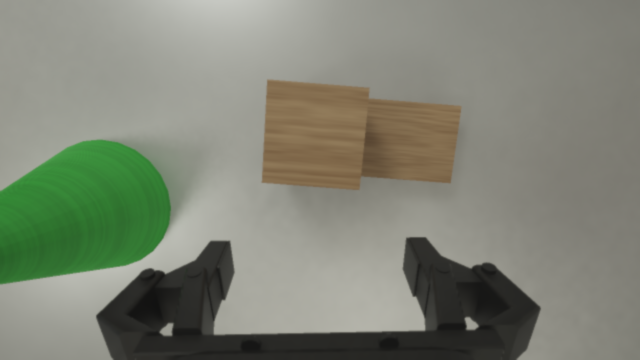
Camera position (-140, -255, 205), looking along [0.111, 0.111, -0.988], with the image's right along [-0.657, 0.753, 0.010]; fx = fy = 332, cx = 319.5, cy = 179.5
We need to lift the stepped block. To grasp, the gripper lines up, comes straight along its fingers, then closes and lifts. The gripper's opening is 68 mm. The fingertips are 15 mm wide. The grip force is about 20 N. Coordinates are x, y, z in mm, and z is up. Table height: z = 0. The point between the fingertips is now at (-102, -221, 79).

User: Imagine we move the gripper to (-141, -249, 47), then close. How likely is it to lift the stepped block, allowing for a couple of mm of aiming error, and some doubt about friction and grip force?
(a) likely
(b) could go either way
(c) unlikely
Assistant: a

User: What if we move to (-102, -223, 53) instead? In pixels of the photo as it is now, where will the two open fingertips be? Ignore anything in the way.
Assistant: (243, 232) and (386, 229)

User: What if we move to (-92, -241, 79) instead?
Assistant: (176, 243) and (349, 240)

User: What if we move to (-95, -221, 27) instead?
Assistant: (248, 229) and (371, 227)

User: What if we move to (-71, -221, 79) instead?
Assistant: (184, 312) and (351, 309)

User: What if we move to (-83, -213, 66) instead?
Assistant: (227, 287) and (380, 285)

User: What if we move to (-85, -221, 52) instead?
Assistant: (223, 261) and (364, 258)

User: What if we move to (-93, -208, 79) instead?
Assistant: (244, 293) and (412, 290)
